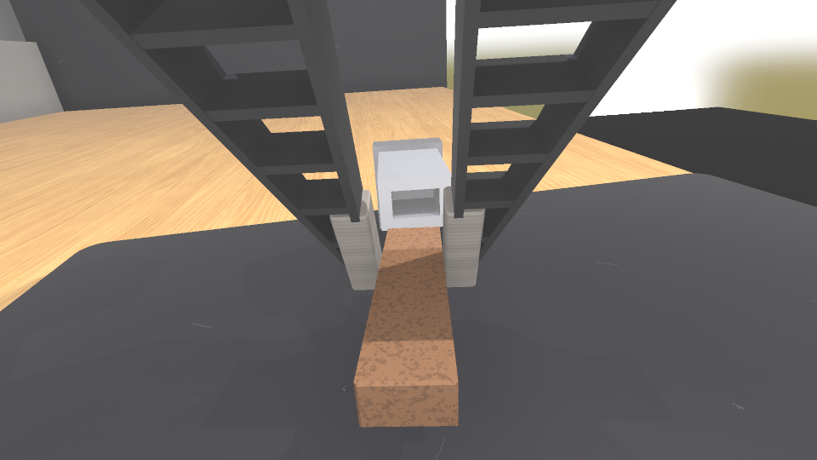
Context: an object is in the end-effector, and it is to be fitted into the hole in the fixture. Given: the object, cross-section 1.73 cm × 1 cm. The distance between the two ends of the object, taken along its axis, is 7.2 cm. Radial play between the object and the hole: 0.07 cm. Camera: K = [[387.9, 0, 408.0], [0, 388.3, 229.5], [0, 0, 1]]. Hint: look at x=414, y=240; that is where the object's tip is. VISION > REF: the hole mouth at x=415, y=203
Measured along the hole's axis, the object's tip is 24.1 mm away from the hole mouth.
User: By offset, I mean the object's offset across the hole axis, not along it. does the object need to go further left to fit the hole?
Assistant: no
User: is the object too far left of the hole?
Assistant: yes
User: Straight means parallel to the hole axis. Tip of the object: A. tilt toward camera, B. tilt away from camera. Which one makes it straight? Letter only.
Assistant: A
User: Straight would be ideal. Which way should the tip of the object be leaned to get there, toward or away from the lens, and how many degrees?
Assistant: Toward the lens, 4°
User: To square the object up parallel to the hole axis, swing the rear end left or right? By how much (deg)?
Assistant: 5 deg right
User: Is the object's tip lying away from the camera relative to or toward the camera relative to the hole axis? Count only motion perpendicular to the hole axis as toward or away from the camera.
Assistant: away
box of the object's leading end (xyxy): [389, 227, 438, 253]
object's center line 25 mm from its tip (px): x=412, y=275
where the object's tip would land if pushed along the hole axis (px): x=410, y=214
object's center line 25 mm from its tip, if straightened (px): x=420, y=279
